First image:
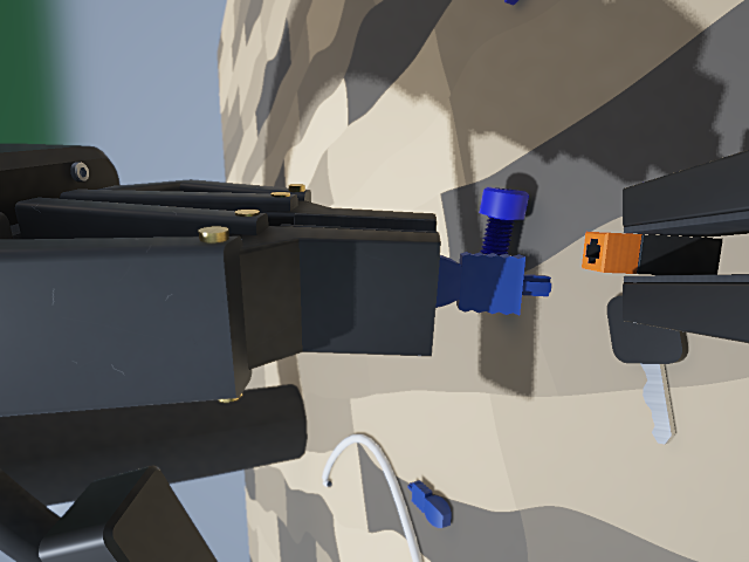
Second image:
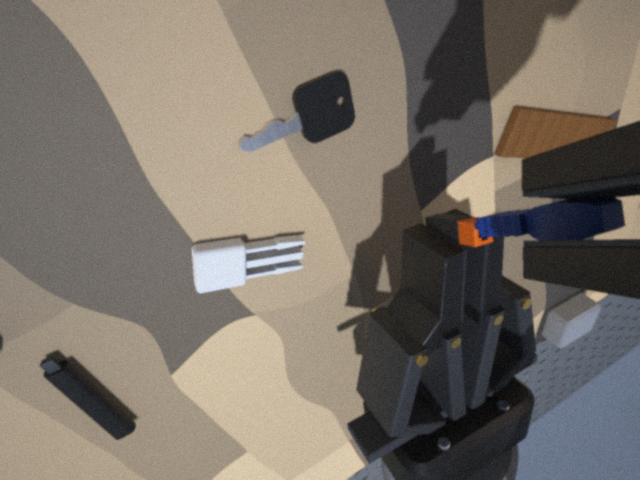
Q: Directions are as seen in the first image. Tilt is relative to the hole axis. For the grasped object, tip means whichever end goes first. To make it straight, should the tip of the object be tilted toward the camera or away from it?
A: The tip should be tilted 9.2° away from the camera.
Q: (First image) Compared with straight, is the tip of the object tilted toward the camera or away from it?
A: The tip is tilted 9.2° toward the camera.
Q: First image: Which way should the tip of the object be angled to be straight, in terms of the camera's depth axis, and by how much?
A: Away from the camera, 9.2°
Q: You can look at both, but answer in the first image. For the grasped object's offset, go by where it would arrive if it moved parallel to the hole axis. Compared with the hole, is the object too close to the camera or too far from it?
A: Too far
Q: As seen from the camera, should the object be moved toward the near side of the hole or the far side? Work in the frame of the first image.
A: near
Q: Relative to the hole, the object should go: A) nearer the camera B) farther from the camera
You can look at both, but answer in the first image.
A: A
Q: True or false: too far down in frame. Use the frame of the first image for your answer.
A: True
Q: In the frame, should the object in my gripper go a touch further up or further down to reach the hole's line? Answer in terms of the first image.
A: up
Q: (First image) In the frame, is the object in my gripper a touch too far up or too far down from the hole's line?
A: down
